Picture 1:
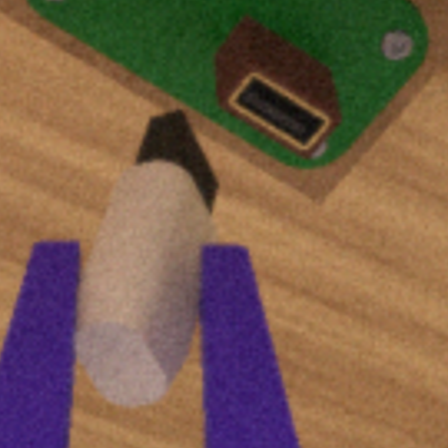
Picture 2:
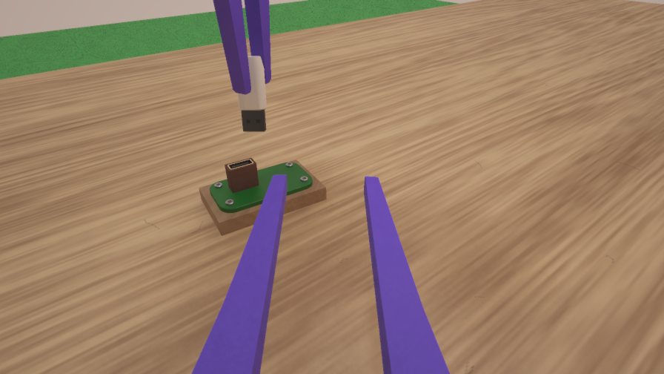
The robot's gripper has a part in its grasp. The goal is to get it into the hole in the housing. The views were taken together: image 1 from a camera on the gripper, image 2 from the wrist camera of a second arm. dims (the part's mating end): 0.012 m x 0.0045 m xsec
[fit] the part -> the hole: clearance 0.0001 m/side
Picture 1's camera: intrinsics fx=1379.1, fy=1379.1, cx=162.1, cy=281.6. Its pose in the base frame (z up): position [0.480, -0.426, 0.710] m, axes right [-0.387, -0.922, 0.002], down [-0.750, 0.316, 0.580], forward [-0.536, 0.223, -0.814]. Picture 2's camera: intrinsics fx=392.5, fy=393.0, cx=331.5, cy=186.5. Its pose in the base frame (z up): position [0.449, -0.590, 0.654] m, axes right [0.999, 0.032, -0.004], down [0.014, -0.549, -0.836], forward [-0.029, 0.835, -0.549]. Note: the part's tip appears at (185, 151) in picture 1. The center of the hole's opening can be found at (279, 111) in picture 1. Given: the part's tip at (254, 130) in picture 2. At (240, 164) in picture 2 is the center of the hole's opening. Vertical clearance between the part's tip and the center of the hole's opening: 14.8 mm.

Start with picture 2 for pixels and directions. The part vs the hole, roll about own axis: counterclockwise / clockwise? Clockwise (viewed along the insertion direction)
Clockwise

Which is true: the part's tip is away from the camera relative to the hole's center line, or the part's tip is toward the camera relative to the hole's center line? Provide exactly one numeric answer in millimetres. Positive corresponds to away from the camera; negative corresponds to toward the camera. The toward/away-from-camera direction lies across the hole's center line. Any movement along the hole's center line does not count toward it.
8.6

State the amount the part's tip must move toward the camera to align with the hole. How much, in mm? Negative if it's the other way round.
8.6

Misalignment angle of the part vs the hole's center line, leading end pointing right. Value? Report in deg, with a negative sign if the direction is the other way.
-2.5

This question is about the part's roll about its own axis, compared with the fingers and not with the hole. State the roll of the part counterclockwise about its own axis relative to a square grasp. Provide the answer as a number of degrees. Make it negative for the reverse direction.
25.8

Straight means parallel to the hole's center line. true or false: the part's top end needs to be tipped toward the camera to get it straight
true

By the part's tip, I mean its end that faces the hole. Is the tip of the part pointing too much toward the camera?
Yes
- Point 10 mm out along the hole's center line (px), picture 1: (285, 149)
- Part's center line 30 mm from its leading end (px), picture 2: (250, 73)
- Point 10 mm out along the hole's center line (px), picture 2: (238, 147)
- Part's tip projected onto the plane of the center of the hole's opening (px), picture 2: (257, 154)
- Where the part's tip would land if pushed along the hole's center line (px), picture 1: (183, 94)

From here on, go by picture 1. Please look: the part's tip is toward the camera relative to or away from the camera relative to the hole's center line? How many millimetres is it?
Toward, 3.9 mm

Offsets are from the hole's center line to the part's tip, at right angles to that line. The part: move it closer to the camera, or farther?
Farther
